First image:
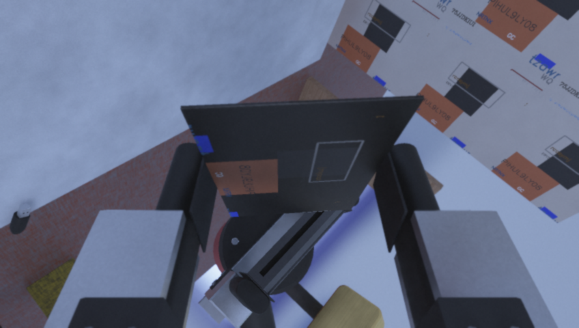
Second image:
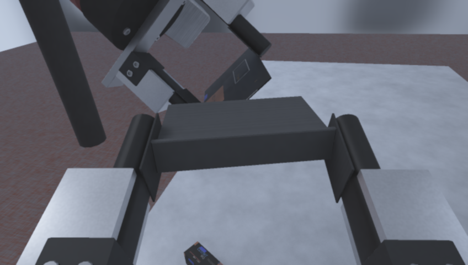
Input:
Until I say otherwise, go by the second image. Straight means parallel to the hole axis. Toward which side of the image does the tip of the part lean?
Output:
Left

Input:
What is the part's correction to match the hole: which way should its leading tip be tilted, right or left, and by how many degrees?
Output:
Right, 2 degrees

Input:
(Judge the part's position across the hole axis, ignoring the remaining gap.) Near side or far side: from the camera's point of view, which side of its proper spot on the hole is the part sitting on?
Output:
Far side
